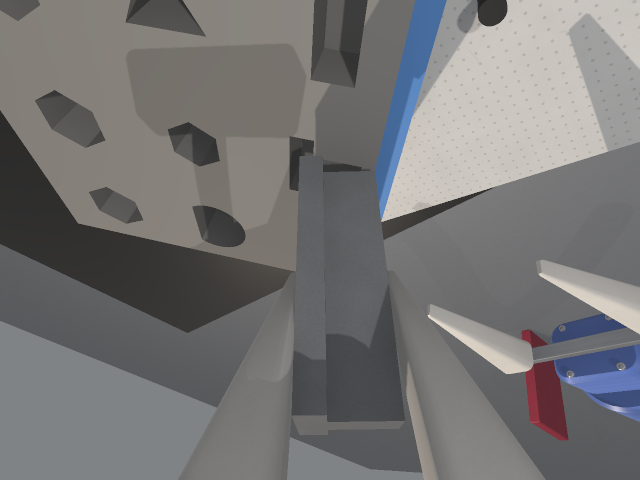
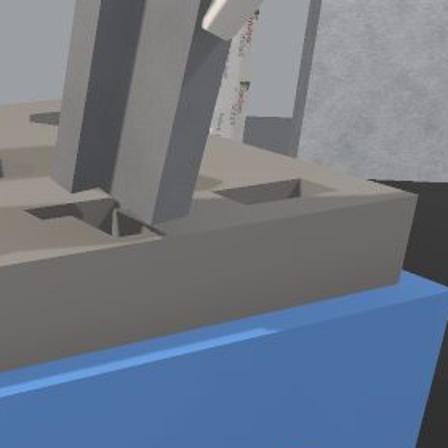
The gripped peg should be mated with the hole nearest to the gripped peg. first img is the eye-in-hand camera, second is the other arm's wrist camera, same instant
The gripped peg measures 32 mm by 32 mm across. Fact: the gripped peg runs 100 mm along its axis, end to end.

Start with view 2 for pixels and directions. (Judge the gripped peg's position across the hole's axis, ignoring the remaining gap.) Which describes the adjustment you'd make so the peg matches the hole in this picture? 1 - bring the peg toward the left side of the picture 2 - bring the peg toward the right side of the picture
1
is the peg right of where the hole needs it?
yes
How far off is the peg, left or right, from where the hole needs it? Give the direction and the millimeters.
7.3 mm right
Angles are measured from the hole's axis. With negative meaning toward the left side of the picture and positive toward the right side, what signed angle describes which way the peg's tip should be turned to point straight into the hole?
+6°
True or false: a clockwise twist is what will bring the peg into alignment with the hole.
True
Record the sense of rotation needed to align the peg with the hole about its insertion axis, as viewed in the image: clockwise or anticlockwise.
clockwise
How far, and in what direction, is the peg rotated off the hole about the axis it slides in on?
5 degrees counterclockwise
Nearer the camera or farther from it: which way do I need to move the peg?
Farther from it.
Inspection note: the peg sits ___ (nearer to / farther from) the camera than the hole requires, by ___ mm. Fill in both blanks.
Nearer to, 4.3 mm
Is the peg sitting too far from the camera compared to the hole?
No
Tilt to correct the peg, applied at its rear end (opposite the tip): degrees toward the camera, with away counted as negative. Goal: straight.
-11°
